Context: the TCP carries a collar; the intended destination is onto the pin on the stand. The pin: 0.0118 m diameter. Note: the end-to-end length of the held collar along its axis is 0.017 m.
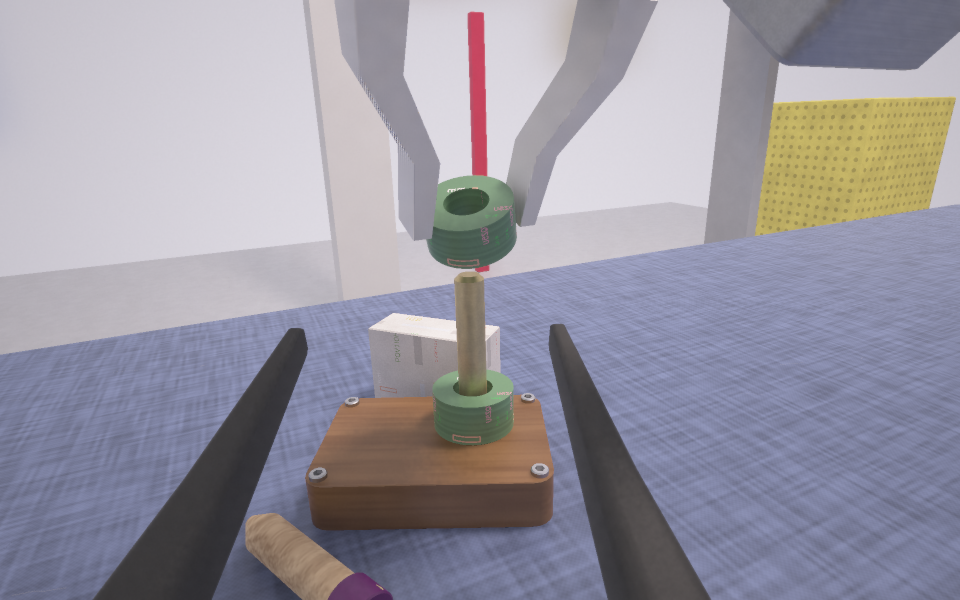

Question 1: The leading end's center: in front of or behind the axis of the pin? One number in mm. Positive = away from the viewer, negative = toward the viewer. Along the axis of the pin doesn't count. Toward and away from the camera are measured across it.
-1
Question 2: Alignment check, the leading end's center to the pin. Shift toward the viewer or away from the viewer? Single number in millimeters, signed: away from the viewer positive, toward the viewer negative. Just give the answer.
1
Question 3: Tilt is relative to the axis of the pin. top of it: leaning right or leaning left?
left
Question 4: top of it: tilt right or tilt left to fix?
right
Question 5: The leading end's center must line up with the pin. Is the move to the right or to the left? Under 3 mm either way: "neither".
neither
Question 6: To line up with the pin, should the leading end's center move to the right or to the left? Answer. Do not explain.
Left
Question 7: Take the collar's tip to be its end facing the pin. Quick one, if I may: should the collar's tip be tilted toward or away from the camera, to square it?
Toward
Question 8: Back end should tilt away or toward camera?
away
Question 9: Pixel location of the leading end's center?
(472, 239)
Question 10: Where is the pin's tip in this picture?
(468, 274)
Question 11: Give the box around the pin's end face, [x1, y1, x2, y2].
[458, 271, 479, 277]
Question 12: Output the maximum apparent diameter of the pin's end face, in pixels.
20
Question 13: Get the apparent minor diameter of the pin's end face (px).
6
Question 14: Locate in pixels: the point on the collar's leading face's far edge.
(469, 213)
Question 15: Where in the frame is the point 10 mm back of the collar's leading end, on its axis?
(468, 218)
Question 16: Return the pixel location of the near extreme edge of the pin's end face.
(468, 277)
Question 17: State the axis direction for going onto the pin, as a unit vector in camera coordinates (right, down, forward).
[0.03, 0.95, 0.32]
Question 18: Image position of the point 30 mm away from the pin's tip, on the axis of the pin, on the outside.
(466, 196)
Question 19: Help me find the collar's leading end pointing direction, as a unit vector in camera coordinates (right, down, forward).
[0.11, 0.70, 0.70]
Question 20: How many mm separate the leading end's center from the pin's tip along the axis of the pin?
14 mm
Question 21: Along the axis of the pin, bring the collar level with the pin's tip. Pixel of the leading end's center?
(473, 274)
